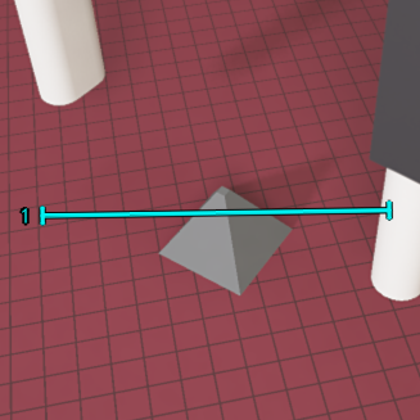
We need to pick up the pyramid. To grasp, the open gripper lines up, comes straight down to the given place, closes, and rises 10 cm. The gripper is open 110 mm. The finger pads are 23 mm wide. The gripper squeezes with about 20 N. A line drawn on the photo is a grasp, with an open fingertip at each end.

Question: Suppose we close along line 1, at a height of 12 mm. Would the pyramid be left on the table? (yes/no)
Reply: yes
